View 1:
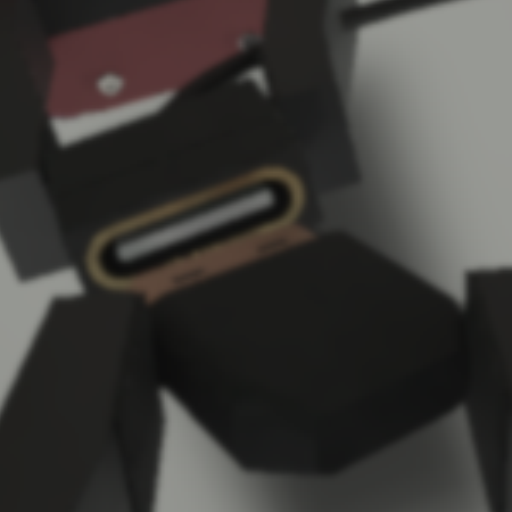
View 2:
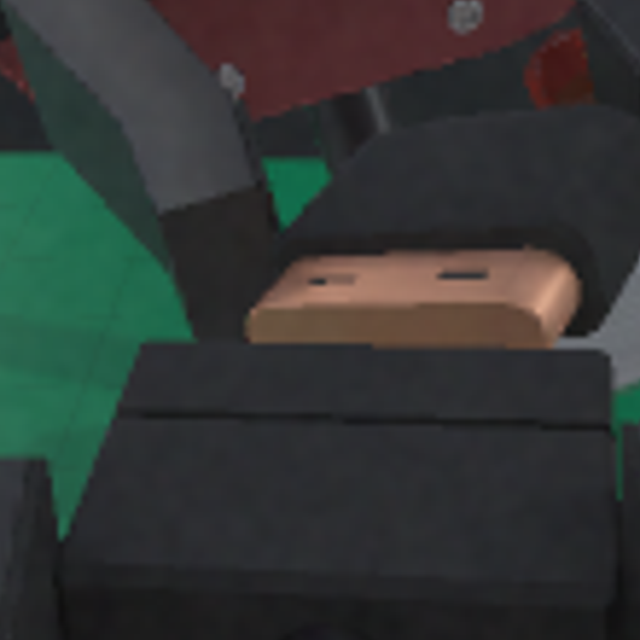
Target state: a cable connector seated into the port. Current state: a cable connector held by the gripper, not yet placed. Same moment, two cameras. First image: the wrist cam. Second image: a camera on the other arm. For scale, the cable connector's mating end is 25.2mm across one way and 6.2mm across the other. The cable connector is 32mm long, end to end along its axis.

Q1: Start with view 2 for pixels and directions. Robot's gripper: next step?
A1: Swing the cable connector's tail end 17.8 degrees to the left and 5.0 degrees further from the camera, pivoting on its leading end. Turn it 14.1 degrees anticlockwise, as seen from its tail end. Then guide it straight in.

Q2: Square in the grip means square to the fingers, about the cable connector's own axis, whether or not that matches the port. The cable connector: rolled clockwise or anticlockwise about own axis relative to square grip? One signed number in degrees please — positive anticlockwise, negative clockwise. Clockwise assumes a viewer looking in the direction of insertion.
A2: -2.8

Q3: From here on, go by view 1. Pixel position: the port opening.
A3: [197, 228]

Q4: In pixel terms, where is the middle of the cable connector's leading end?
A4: [216, 271]

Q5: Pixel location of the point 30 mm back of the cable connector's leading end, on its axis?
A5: [385, 402]

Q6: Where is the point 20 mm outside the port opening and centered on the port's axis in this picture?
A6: [237, 319]

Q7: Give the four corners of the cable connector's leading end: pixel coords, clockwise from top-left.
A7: [117, 282], [302, 217], [303, 262], [122, 331]

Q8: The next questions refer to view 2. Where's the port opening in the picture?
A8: [375, 420]

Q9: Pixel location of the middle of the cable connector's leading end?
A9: [389, 338]

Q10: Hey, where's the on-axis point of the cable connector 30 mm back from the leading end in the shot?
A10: [526, 154]

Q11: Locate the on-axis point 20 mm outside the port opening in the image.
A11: [400, 270]

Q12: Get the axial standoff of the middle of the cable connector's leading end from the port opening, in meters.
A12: 0.010 m

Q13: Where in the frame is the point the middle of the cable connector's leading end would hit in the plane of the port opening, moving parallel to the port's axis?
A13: [375, 420]

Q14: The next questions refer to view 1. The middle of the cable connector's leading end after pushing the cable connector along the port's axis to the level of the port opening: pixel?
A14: [197, 228]
